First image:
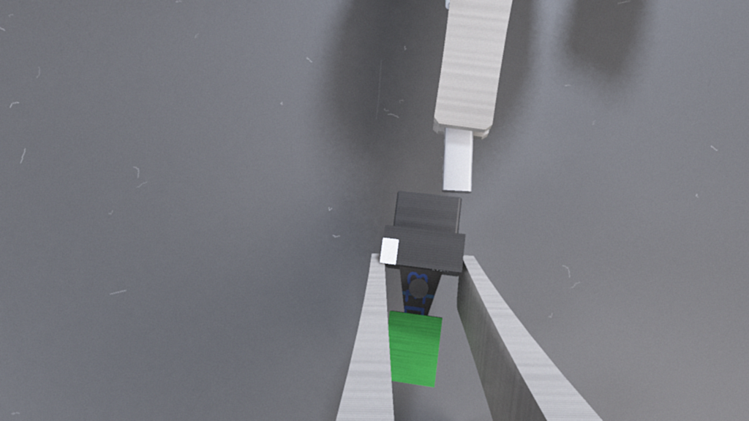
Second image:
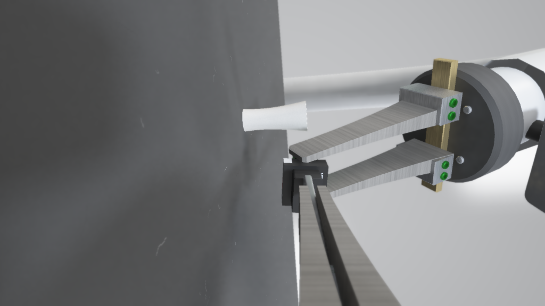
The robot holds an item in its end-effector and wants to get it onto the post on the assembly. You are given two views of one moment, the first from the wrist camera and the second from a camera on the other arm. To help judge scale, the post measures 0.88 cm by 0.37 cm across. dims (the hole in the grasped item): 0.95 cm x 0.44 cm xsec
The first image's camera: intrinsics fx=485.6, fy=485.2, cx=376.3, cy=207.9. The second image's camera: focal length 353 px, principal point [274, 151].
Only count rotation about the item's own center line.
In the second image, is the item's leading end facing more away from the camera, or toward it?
Toward

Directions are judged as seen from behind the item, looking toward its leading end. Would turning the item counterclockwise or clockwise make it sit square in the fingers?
Clockwise
